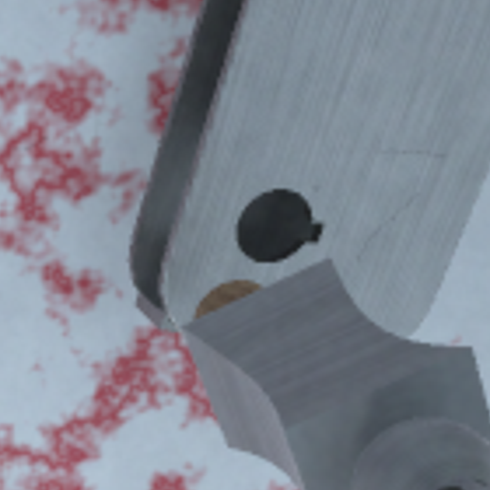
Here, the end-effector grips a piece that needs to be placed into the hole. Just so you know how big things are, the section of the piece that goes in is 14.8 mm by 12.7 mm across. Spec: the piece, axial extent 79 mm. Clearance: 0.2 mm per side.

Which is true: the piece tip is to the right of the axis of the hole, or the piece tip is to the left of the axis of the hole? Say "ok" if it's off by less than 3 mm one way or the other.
left

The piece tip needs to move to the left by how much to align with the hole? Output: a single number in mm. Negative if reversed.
-13.5

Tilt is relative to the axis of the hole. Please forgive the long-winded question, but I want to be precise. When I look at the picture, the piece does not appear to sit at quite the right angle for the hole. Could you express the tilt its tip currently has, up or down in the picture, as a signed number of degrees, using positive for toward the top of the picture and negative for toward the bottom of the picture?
+2.1°

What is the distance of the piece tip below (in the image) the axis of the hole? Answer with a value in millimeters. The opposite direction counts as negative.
9.8

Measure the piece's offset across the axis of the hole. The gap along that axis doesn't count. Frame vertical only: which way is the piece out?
Toward the bottom

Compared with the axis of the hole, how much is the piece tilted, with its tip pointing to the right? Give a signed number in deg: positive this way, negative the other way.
0.1

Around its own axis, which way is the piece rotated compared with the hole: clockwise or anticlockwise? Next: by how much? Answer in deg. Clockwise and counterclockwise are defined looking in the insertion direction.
anticlockwise, 37.0°

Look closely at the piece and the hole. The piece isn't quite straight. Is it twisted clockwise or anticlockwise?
anticlockwise

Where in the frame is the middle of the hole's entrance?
[274, 226]

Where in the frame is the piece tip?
[231, 315]

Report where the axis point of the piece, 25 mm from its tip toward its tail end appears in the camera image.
[308, 383]

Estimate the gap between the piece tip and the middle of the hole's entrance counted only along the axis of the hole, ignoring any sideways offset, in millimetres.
17.7 mm
